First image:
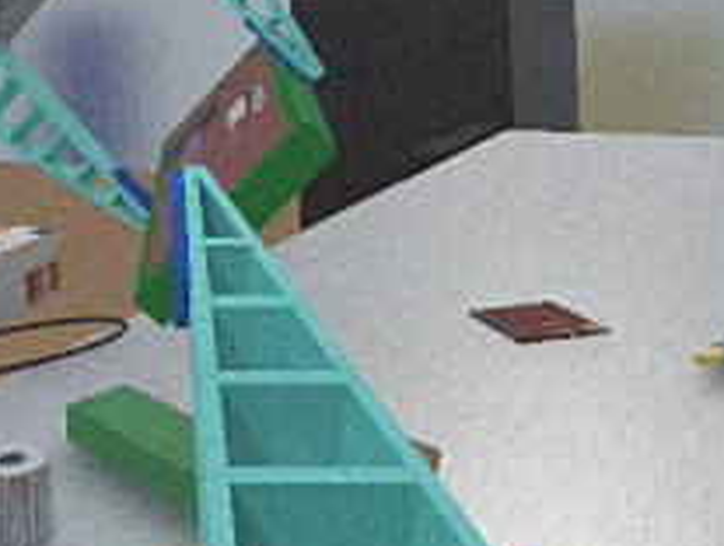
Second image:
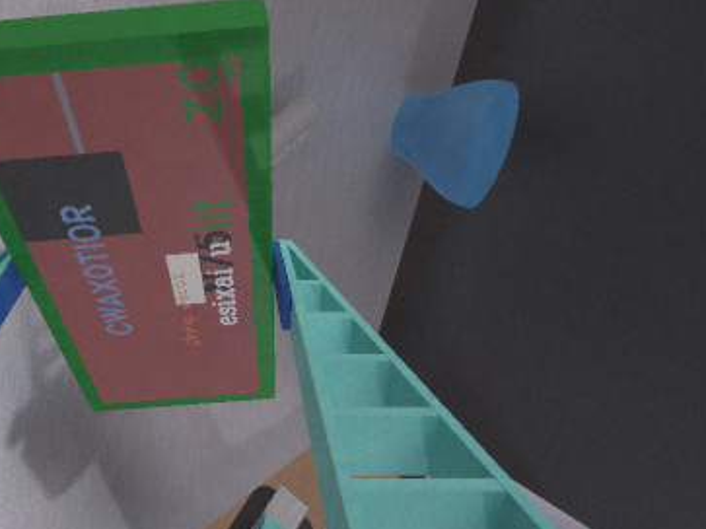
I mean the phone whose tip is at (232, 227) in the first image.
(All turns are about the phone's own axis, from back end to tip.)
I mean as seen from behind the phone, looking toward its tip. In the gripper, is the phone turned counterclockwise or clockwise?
counterclockwise

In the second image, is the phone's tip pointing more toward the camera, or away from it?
away
